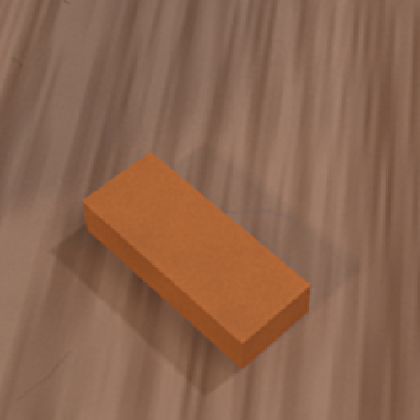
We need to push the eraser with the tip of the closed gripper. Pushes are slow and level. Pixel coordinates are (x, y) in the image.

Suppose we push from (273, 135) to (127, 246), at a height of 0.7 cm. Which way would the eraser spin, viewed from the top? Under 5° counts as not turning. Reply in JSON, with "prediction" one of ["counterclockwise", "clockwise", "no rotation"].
{"prediction": "counterclockwise"}
